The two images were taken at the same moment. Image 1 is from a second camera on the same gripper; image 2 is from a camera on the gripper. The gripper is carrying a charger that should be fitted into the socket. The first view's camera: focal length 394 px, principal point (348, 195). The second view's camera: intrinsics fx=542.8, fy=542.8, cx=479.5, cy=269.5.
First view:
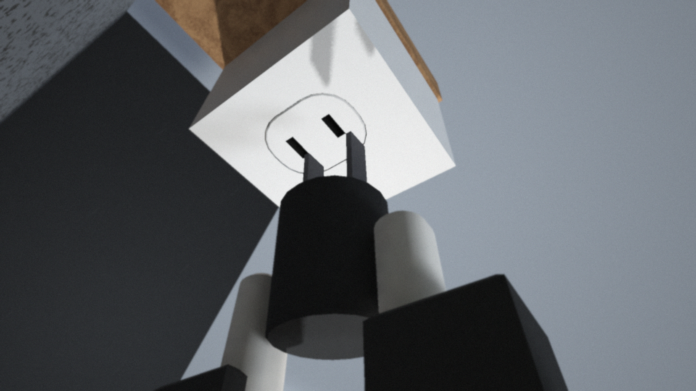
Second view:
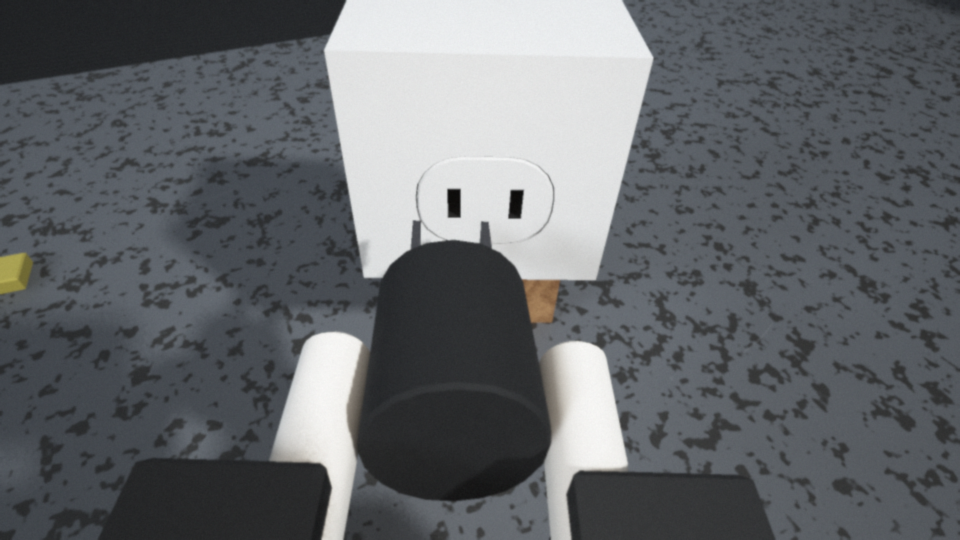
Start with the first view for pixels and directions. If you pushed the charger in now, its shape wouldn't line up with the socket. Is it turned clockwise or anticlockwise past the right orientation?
It's turned clockwise past it.

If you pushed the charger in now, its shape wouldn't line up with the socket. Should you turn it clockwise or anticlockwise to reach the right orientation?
Turn it anticlockwise.

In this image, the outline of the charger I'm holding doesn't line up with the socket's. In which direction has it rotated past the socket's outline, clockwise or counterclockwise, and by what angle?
Clockwise, 2°.

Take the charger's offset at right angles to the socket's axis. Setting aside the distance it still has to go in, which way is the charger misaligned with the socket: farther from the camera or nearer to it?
Nearer

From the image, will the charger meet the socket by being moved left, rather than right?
Yes

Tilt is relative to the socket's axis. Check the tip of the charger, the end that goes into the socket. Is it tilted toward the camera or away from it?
Toward the camera

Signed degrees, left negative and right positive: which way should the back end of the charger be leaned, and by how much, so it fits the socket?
-4°
